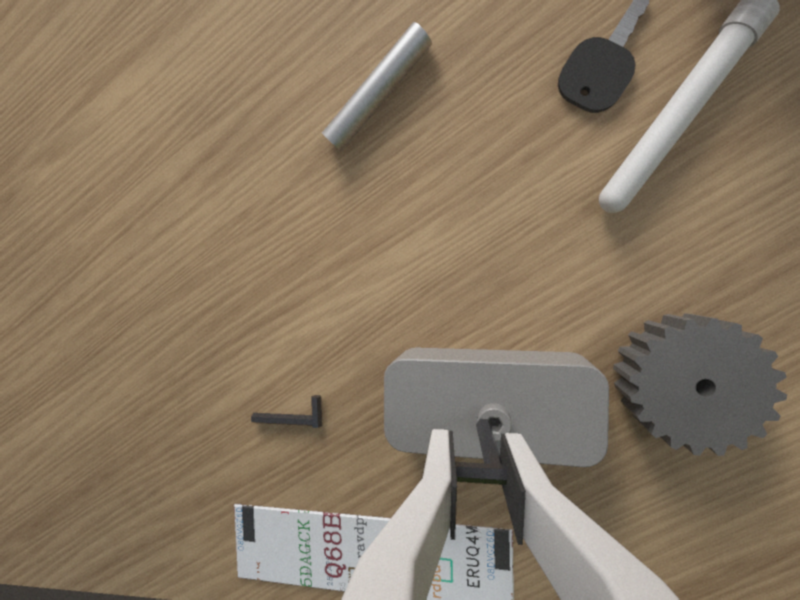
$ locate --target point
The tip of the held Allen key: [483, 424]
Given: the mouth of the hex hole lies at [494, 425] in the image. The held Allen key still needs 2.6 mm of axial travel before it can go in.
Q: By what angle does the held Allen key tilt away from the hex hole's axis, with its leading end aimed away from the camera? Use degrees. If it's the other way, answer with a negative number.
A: -4
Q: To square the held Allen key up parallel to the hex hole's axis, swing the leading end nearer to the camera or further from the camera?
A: further
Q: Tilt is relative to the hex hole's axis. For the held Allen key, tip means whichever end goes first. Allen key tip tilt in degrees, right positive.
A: -7
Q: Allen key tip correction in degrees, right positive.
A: 7
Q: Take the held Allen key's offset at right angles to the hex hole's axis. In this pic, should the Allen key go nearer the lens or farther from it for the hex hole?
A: Farther
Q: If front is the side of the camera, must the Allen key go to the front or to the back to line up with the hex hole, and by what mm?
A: To the back, 0.8 mm.
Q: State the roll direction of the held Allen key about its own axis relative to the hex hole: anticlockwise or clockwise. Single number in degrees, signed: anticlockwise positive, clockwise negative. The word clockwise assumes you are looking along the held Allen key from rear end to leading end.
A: -2
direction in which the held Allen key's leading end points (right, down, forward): [0.09, -0.12, 0.99]
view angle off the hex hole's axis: 19°
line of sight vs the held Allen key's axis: 24°
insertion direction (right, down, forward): [0.21, -0.05, 0.98]
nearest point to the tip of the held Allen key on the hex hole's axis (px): [494, 427]
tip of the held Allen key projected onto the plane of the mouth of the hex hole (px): [483, 422]
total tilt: 8°
